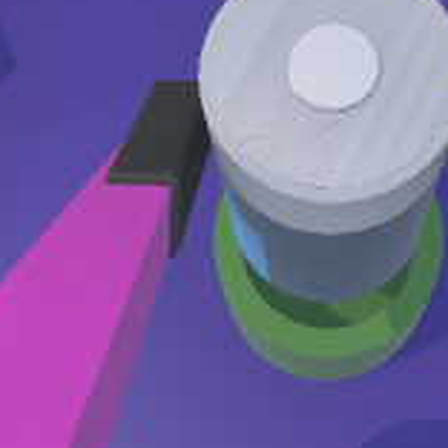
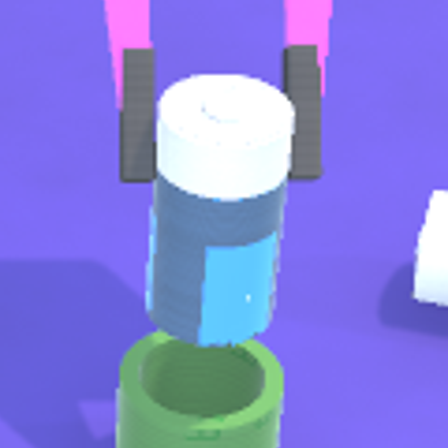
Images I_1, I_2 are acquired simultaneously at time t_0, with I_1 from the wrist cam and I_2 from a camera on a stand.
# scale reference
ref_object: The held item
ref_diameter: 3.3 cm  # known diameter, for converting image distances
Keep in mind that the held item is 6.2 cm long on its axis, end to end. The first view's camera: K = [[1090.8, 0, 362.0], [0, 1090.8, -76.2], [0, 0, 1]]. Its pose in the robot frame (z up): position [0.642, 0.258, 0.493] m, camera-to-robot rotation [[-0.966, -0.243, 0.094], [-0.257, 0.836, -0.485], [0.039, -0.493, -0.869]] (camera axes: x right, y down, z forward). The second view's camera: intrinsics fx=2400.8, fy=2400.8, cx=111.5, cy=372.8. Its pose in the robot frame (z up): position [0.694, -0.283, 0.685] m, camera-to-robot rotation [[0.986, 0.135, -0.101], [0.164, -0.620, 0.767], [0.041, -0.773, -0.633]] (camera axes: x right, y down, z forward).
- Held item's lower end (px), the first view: [328, 203]
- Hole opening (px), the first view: [329, 234]
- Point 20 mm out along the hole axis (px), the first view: [330, 206]
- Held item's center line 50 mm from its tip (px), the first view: [332, 100]
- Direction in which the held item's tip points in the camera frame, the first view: [-0.04, 0.49, 0.87]
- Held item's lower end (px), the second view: [209, 307]
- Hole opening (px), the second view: [202, 375]
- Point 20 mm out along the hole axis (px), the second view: [207, 316]
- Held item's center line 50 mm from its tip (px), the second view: [223, 146]
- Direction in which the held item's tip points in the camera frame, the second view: [-0.04, 0.77, 0.63]
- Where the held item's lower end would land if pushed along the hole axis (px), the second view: [203, 375]
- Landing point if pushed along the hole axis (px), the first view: [326, 235]
